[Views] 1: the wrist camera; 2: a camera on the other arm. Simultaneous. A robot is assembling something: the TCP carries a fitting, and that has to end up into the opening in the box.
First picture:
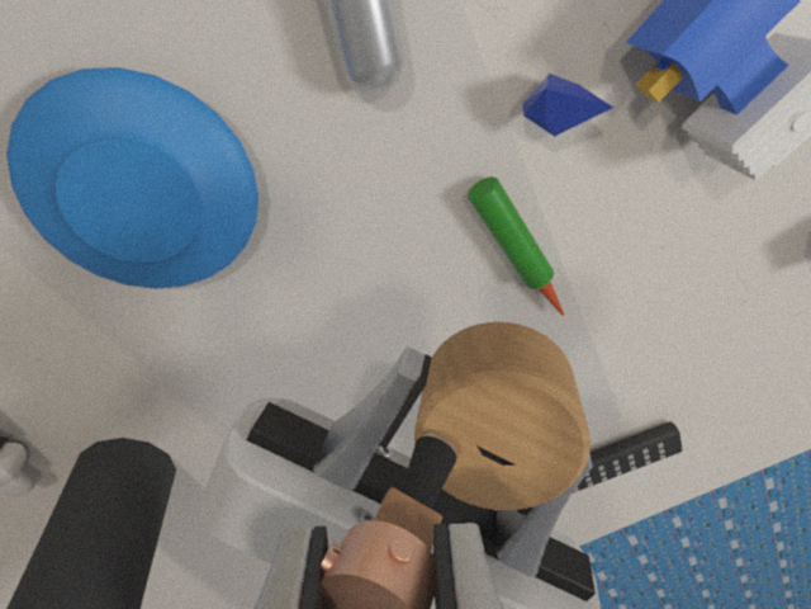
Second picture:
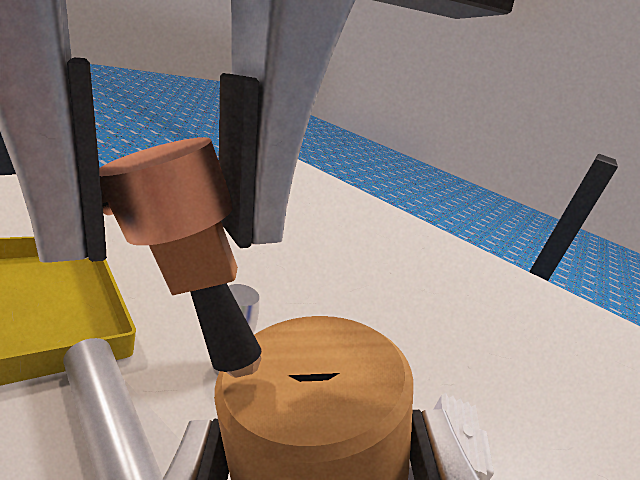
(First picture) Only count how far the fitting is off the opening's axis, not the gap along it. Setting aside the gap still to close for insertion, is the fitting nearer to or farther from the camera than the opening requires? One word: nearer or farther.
nearer

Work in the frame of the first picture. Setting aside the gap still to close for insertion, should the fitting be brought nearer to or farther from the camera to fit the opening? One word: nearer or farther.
farther

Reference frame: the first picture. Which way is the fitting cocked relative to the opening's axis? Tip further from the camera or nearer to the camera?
further

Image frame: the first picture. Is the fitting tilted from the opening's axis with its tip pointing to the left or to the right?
right

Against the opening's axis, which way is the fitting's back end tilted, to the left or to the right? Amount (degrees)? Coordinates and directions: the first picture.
left, 10°
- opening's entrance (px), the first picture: (494, 457)
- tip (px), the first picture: (441, 438)
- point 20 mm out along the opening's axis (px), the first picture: (495, 521)
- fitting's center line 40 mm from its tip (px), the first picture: (385, 573)
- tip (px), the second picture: (244, 374)
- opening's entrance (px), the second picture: (313, 377)
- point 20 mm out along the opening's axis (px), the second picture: (307, 297)
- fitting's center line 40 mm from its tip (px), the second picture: (173, 202)
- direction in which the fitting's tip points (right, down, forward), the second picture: [0.22, 0.87, 0.45]
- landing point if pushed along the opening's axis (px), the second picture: (245, 382)
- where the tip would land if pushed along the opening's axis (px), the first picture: (441, 433)
